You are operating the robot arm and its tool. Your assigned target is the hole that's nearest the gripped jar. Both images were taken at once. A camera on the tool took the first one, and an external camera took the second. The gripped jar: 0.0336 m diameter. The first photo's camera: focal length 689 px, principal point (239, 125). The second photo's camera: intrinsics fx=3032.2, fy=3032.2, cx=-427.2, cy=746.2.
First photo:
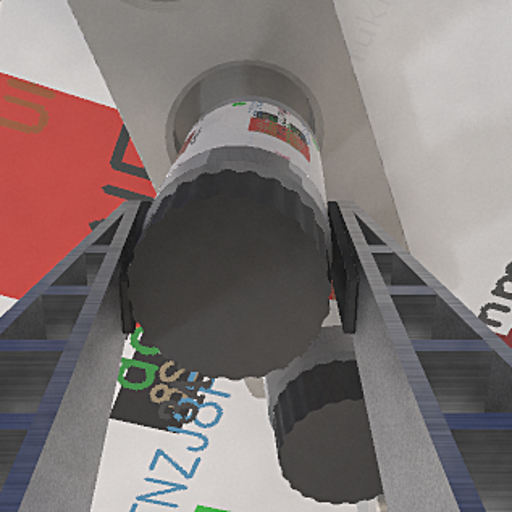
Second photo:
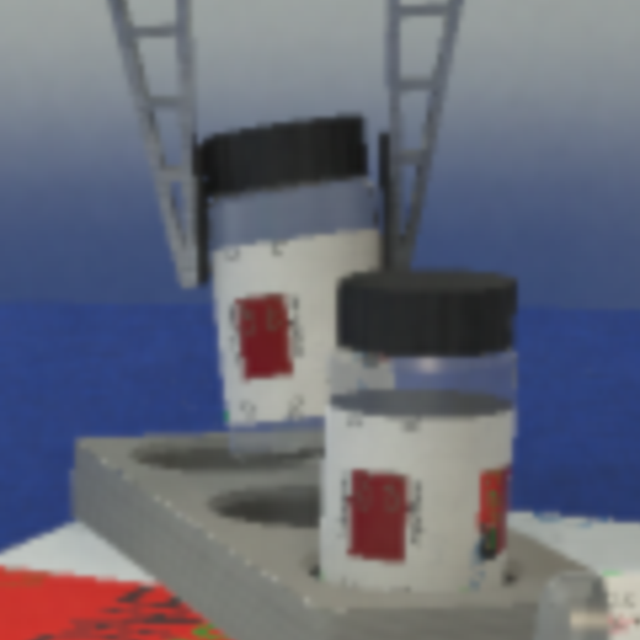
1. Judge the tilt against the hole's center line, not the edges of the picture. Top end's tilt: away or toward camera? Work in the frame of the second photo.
away

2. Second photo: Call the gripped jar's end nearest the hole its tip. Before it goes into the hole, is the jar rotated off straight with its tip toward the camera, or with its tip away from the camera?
It's rotated with its tip toward the camera.

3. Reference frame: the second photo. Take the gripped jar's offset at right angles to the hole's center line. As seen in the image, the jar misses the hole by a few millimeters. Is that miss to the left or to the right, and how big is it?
To the right, 0.8 mm

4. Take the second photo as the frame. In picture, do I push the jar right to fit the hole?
No

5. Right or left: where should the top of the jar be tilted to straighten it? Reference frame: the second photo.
right

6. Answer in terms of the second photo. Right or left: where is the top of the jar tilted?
left

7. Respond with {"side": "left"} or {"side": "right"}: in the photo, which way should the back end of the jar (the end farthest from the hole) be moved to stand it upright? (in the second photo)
{"side": "right"}

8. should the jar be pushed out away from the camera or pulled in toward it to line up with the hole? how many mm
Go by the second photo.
pushed out away from the camera, 1.6 mm
